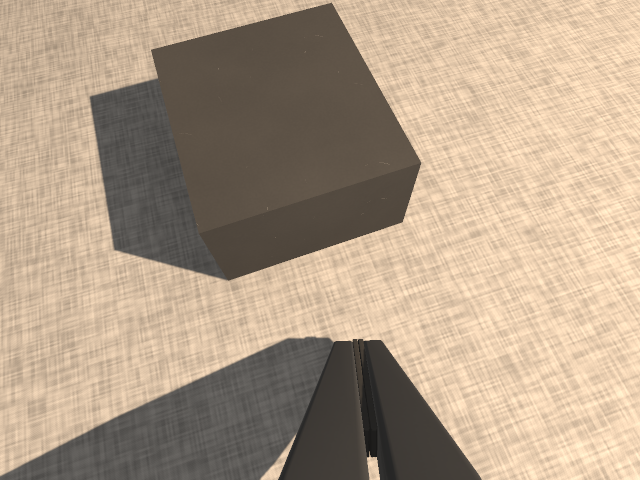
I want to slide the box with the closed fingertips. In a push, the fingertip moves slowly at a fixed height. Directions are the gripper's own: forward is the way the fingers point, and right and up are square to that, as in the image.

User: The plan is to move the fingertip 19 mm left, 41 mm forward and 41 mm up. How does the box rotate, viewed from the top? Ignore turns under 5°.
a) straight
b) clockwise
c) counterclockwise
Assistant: a
